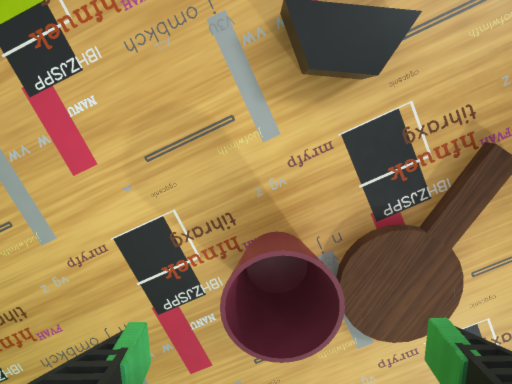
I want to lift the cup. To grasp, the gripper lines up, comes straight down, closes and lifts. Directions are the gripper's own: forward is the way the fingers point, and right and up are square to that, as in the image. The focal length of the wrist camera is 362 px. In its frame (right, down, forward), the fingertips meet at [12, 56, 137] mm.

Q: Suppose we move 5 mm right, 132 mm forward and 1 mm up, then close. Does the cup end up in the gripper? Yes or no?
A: No

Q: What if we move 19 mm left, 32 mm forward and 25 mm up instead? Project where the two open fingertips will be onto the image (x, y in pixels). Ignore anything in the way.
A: [123, 249] and [356, 245]

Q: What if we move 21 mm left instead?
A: [94, 343] and [370, 340]
